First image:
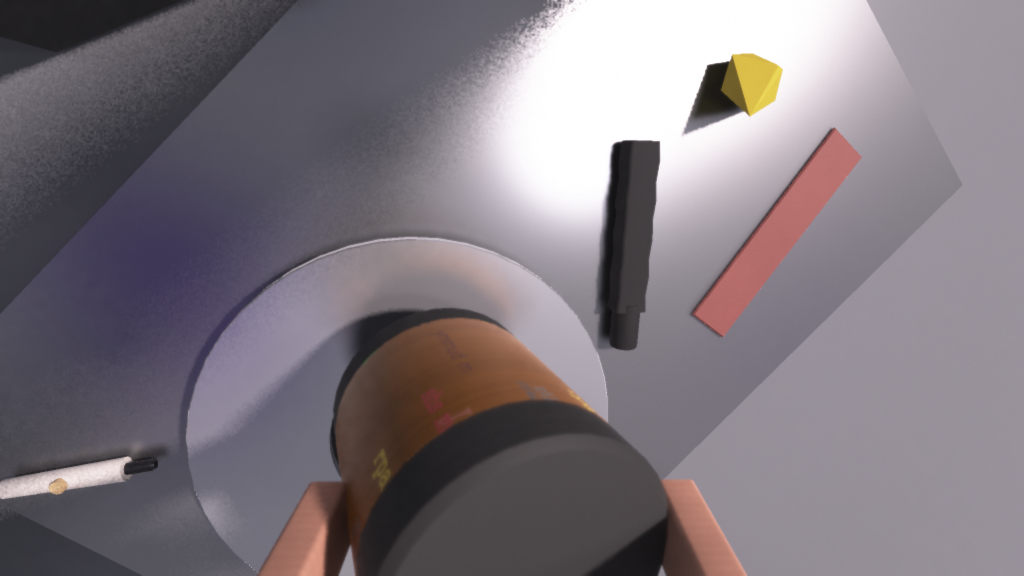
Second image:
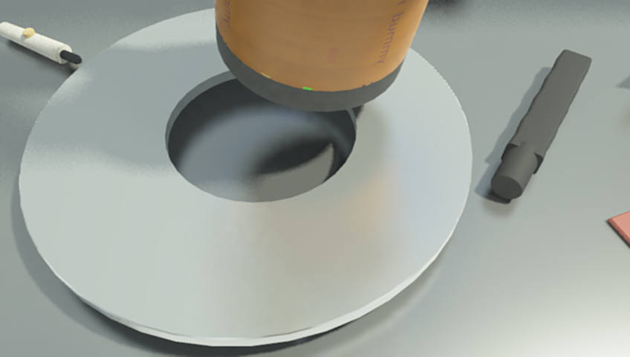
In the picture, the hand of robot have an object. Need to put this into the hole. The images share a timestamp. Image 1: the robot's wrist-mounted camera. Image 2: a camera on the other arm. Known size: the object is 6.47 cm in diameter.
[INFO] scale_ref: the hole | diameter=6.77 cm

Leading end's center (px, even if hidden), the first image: [437, 399]
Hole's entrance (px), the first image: [423, 436]
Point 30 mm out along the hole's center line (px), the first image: [429, 486]
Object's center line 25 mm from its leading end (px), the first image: [459, 441]
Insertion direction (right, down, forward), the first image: [-0.22, -0.26, 0.94]
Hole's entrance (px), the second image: [261, 125]
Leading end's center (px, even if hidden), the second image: [310, 42]
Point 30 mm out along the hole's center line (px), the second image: [254, 56]
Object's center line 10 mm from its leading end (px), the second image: [314, 19]
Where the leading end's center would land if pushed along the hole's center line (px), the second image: [310, 89]
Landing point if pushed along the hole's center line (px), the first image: [432, 372]
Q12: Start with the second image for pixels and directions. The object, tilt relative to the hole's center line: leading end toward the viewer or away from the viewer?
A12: Away
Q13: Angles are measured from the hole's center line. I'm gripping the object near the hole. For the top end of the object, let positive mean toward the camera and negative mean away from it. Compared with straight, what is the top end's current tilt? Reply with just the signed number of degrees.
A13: 8
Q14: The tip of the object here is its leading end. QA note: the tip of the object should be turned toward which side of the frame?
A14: Right
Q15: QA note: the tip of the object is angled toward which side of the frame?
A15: Left
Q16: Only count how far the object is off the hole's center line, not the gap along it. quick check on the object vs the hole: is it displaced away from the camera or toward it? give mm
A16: away from the camera, 18 mm
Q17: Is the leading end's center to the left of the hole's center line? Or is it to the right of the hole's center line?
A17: Right
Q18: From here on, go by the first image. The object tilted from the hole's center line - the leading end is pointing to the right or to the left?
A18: Left
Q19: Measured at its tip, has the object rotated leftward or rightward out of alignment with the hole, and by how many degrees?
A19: Leftward, 10°
